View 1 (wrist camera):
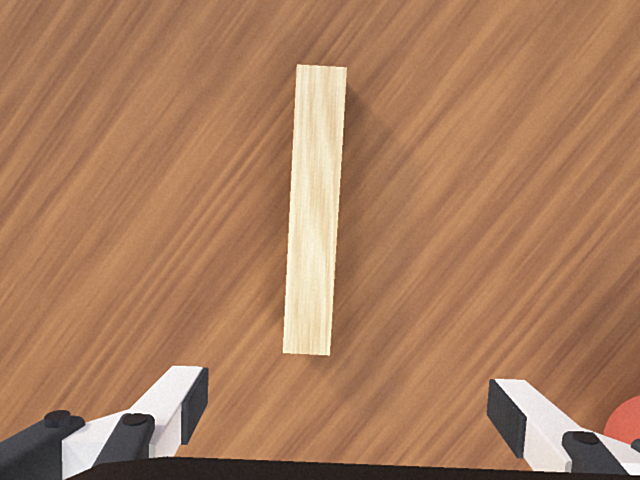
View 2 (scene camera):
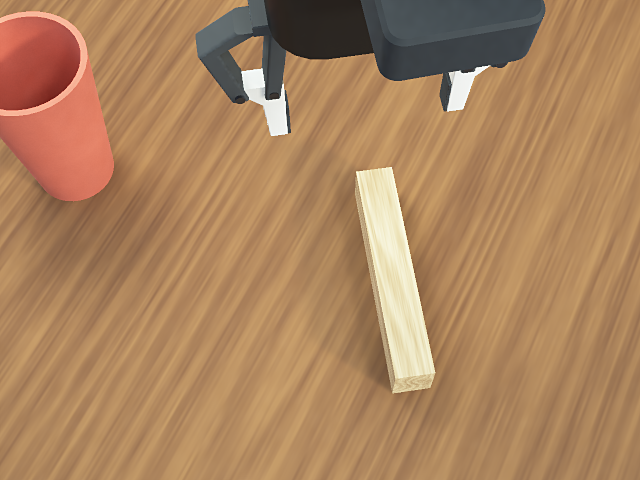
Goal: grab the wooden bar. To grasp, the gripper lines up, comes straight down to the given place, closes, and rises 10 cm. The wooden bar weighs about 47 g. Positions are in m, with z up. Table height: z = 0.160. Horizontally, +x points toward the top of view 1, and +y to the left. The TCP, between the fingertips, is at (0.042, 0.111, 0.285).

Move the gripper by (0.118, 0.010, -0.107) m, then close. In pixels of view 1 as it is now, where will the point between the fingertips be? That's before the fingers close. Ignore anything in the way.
(314, 41)

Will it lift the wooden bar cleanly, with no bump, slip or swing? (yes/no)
no

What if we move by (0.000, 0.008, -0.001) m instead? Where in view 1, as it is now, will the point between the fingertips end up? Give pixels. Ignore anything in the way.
(317, 389)

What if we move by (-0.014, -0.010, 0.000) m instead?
(384, 439)
